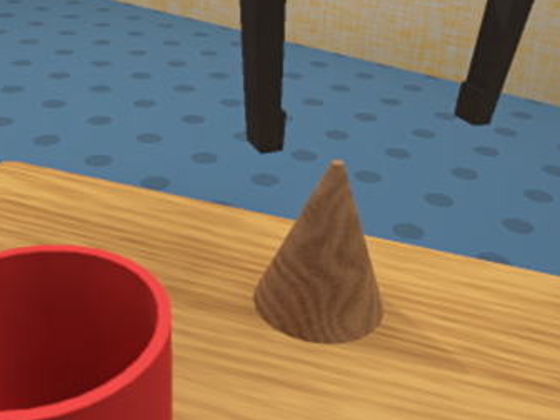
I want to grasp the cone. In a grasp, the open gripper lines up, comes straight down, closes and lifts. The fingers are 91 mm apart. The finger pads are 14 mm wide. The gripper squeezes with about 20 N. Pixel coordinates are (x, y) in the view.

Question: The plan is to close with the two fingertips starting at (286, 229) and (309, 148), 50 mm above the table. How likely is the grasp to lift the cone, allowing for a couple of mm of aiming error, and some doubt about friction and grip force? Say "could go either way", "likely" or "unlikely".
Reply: unlikely
